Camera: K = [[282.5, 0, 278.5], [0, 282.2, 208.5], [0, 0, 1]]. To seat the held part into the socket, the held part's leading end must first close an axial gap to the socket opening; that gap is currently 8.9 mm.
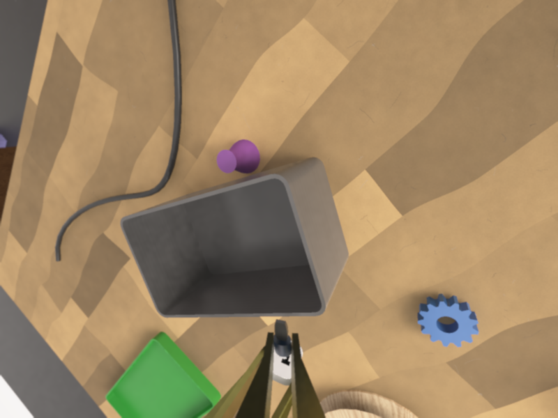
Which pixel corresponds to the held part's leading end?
[283, 354]
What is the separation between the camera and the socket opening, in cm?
18.5 cm
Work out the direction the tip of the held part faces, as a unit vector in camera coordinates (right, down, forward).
[0.04, 0.72, 0.69]
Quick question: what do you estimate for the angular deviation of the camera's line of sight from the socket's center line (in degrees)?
16 degrees
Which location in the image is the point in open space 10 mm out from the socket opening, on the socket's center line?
[286, 354]
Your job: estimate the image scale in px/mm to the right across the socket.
1.7
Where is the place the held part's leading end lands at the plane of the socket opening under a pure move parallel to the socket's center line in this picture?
[283, 359]
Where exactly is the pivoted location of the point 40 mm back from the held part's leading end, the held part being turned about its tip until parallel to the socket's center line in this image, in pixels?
[284, 325]
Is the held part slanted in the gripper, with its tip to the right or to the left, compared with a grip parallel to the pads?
right
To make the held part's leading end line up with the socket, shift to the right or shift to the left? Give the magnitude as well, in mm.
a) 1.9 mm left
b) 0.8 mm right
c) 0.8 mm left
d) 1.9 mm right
d
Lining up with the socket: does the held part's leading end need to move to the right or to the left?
right
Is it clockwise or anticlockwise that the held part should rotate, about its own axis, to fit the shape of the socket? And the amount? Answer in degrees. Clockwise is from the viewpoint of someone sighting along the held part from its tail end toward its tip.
Unclear from this view: probably between 30 degrees clockwise and 3 degrees anticlockwise. A closer look or another angle would help.
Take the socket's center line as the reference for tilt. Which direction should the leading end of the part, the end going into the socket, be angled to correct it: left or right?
left
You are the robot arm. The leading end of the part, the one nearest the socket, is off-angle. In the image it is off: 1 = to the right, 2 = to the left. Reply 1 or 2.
1
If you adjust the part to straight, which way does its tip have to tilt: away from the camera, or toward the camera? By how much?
Away from the camera, 2 degrees
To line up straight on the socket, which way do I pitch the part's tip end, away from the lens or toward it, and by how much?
Away from the lens, 2°
